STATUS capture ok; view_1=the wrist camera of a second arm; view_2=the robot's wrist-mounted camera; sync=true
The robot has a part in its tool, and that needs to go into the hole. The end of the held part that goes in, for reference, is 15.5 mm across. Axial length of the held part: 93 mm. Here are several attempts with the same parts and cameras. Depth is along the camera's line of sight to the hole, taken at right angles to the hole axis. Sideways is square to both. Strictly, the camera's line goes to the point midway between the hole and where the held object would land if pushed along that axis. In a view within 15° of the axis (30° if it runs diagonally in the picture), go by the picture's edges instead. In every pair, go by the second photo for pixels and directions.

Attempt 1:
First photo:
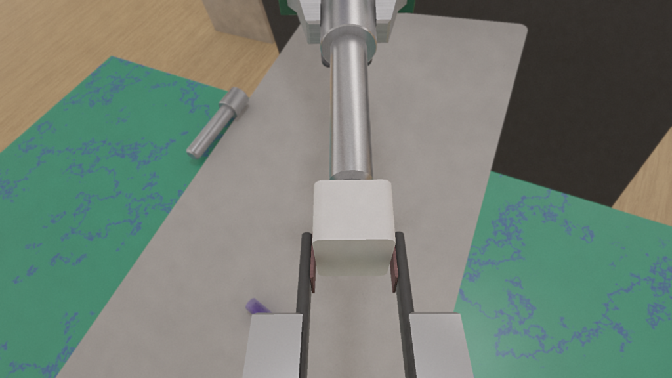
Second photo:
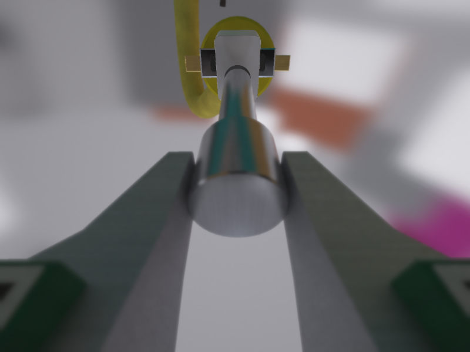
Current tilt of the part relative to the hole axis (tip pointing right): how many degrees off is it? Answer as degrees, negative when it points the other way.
0

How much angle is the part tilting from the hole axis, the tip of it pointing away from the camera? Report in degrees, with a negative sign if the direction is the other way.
0
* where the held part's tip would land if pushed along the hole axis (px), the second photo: [237, 79]
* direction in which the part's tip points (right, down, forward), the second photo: [0.00, -0.66, 0.75]

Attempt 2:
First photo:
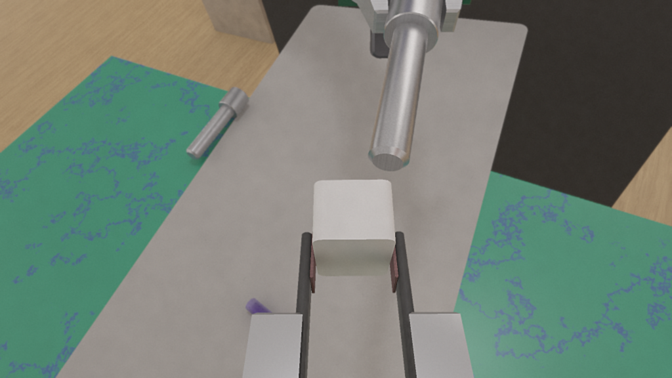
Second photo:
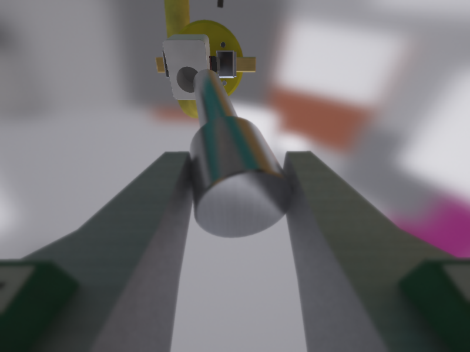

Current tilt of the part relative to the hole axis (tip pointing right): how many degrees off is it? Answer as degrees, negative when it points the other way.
-10
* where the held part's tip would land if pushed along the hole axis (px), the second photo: [209, 74]
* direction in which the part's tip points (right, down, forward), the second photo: [-0.21, -0.65, 0.73]

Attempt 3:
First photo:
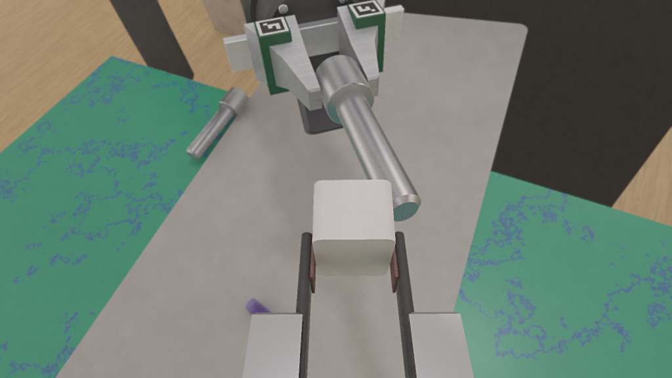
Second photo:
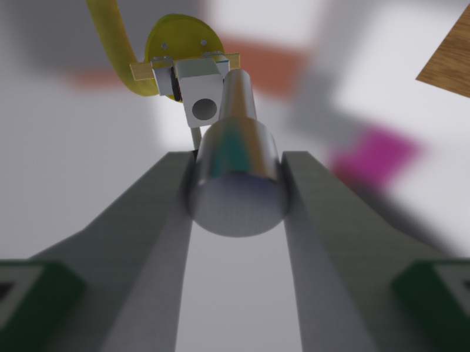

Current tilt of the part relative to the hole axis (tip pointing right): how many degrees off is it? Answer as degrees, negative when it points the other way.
12

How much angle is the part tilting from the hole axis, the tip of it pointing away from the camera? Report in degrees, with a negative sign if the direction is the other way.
16
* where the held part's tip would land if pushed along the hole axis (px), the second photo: [236, 79]
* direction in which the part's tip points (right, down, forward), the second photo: [0.00, -0.66, 0.75]
